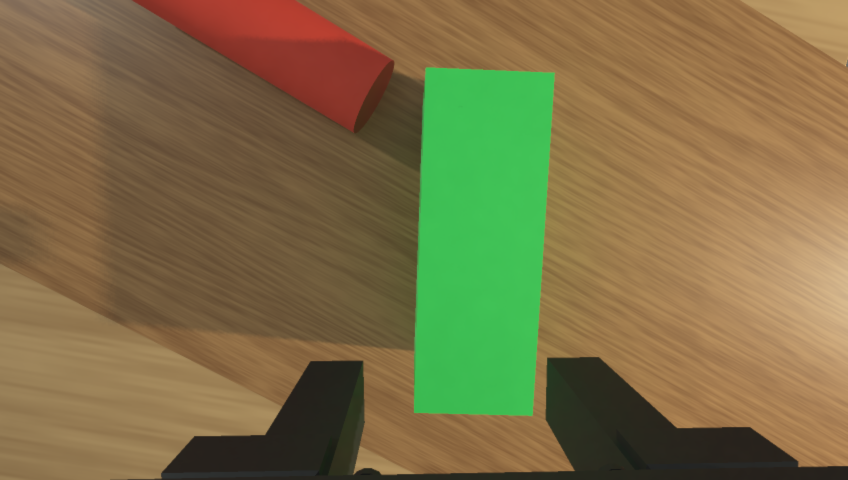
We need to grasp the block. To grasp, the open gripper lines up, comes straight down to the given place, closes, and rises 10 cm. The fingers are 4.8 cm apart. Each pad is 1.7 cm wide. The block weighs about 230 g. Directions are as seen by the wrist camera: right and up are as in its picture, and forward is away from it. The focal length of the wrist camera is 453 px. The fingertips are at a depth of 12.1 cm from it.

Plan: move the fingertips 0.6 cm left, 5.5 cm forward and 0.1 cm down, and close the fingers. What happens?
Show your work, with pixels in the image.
Open fingertips: (368, 344) and (492, 342)
Their height above the table: 3.1 cm
Way in: a finger hits the block at (511, 350).
Answer: A finger hits the block on the way in.
